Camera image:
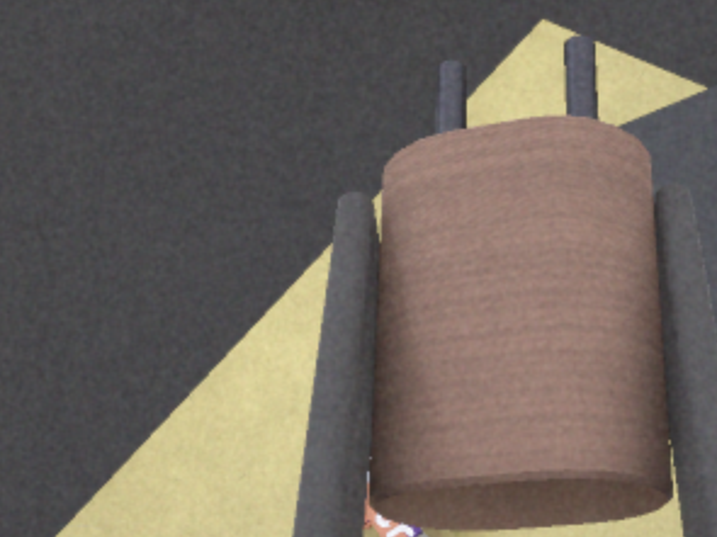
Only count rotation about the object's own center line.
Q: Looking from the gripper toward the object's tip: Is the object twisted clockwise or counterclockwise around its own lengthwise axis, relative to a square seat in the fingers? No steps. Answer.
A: counterclockwise
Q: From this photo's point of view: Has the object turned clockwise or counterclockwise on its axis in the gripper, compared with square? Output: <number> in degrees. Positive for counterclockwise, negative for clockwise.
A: 17
